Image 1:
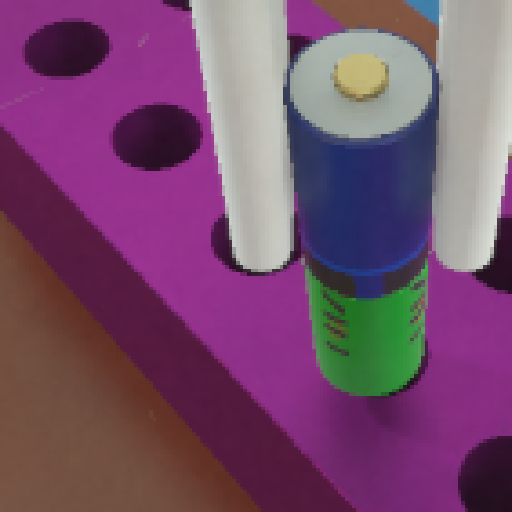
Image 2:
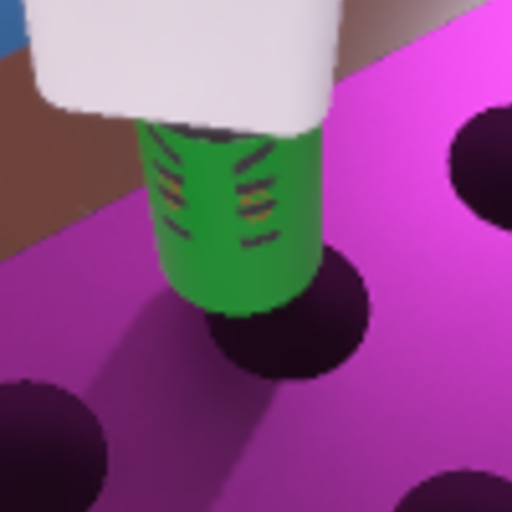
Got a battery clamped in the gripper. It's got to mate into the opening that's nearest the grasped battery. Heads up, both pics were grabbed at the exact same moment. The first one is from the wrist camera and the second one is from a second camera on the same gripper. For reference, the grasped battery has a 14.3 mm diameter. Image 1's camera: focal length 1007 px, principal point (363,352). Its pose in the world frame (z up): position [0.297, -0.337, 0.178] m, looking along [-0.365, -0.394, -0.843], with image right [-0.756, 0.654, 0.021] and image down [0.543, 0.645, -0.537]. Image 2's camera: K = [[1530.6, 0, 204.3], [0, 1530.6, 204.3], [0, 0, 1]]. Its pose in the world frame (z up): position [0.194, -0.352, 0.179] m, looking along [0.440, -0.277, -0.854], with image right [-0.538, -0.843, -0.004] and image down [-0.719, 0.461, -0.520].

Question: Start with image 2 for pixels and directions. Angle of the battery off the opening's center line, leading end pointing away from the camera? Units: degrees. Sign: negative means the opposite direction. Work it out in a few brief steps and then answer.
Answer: If it were straight, the battery would be seen about 30° from end-on
It's seen about 33° from end-on
Its back end leans 33 - 30 = 3° away from the camera, so its leading end points toward the camera
So: -3
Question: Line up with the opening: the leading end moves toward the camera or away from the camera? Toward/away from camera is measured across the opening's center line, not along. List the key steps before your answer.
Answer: Image 2: leading end at (240,244), opening at (287,306)
Image 1: leading end at (369,349), opening at (377,351)
Let g be the gap along the axis, d the offset away from image 2's camera, and s the offset to the right in image 2
s ≈ -4.4 mm
In image 2 it looks 4.9 mm out along the axis: 0.46 g + 0.89 d + 0.03 s = 4.9
In image 1 it looks 0.2 mm out along the axis: 0.54 g - 0.11 d + 0.84 s = 0.2
Solving: g = 7.6 mm, d = 1.7 mm
So: Toward
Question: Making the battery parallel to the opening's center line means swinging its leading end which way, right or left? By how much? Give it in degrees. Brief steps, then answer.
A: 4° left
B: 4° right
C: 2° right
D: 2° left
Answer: Leading end at (240,244)
10 mm back along its center line: (234,178)
If it were straight, that would be at (242,183)
The difference has a component of 8.1 px left
At about 12.39 px/mm, that's 8.1 / 12.39 = 0.7 mm
Its back end leans asin(0.7 / 10) = 4° that way, so its leading end points right
So: A
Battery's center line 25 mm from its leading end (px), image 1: (365,242)
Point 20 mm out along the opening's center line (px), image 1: (382,266)
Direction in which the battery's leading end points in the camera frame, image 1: [0.02, 0.48, 0.88]
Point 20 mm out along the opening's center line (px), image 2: (297,188)
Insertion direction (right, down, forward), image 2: [0.00, 0.52, 0.85]
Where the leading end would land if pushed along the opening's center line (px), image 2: (239,286)
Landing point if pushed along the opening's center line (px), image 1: (367,378)
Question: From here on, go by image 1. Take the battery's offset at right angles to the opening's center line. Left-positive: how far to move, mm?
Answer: -1.1 mm
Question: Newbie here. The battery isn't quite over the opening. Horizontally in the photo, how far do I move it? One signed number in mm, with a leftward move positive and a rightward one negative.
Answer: -1.1 mm
